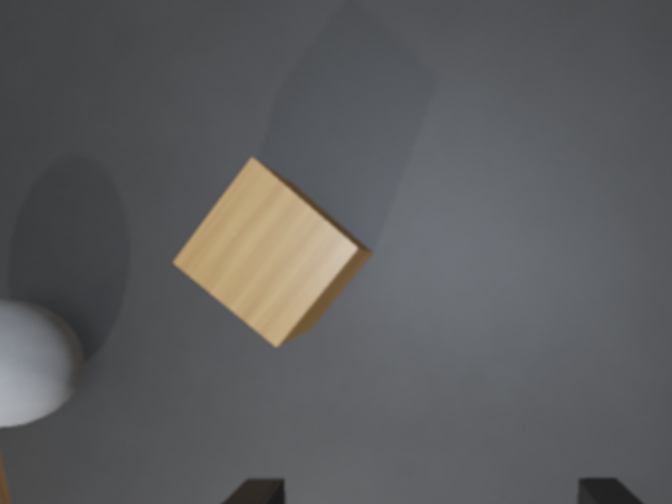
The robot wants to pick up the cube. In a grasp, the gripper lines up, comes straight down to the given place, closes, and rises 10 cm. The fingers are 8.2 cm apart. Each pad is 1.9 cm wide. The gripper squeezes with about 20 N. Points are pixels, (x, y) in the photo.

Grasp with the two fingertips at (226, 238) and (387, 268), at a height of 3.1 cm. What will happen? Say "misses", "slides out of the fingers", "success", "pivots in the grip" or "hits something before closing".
hits something before closing
